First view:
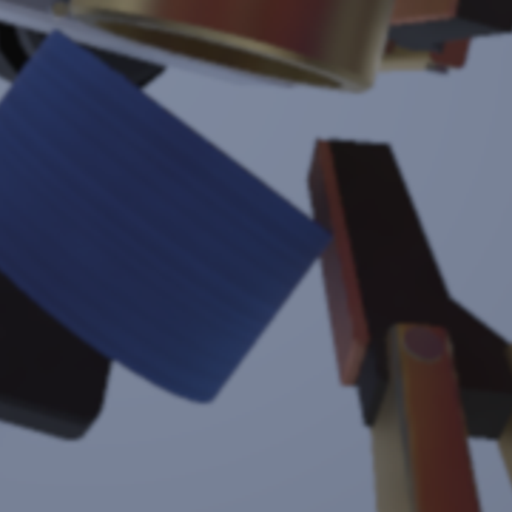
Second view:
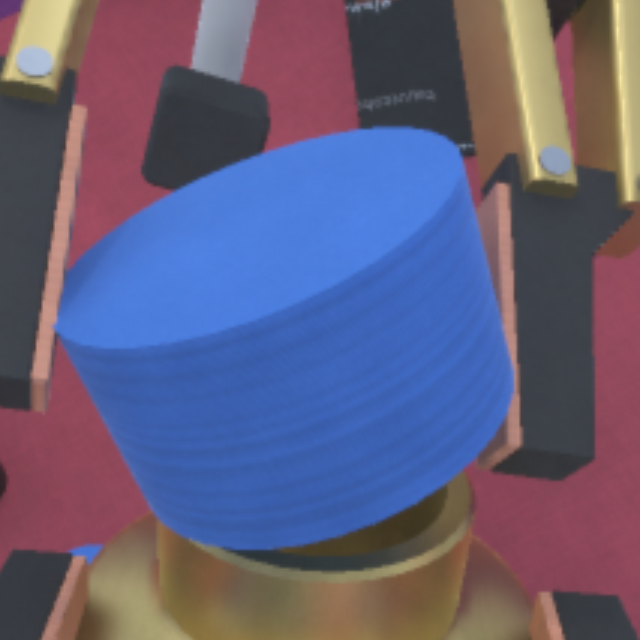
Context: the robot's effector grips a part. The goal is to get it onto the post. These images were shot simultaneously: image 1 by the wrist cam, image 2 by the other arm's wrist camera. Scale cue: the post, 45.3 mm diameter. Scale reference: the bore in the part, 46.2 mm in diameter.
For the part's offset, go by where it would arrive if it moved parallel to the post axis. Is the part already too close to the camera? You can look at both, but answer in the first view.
No

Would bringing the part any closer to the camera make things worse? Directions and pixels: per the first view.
No

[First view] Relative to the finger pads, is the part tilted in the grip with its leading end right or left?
Right

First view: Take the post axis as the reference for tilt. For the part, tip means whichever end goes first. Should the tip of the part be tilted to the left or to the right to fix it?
The tip should be tilted to the left.

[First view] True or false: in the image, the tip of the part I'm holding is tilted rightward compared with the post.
True
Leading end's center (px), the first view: (190, 128)
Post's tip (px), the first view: (215, 54)
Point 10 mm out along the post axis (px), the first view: (198, 120)
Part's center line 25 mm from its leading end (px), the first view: (89, 263)
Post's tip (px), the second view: (315, 476)
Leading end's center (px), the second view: (319, 418)
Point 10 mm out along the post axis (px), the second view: (320, 415)
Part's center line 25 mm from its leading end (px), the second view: (255, 251)
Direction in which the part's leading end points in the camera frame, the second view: [0.36, 0.77, 0.53]
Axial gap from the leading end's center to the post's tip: 11 mm
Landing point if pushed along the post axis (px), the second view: (314, 489)
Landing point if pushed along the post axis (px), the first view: (209, 55)

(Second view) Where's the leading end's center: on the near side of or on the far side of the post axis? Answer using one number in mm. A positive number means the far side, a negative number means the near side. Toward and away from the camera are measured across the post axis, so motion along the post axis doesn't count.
-3

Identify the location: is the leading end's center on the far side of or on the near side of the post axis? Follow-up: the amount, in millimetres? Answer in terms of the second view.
Near side, 3 mm
